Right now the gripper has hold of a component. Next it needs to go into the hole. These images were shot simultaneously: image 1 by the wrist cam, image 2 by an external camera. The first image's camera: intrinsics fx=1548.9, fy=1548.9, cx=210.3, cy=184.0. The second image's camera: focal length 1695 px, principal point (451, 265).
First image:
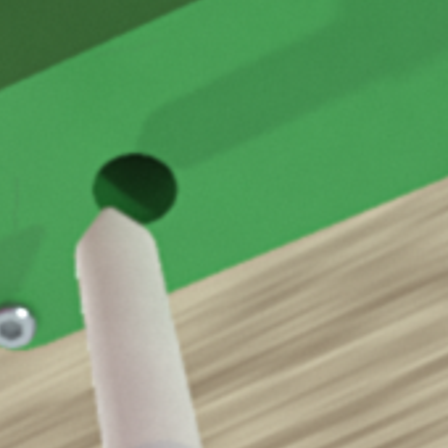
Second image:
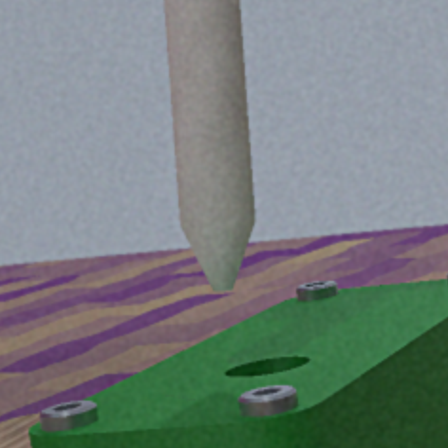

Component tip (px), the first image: (109, 216)
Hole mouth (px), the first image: (135, 189)
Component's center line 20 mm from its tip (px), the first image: (126, 312)
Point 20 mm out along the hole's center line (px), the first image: (133, 279)
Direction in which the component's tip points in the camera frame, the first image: [-0.15, -0.50, 0.85]
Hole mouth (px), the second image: (267, 366)
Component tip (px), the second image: (222, 290)
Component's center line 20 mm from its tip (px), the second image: (211, 129)
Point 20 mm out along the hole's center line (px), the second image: (242, 209)
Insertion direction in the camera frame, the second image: [0.14, 0.98, 0.14]
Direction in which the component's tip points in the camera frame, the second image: [0.07, 1.00, 0.04]
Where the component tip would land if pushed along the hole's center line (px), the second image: (236, 371)
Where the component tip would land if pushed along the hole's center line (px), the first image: (110, 172)
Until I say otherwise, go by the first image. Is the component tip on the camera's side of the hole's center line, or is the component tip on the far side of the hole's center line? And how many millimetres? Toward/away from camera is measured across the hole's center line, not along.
2 mm to the camera's side
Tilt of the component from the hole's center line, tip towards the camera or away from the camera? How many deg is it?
1° away
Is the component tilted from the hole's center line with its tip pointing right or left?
Left
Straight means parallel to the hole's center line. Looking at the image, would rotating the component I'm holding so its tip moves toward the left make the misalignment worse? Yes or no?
Yes
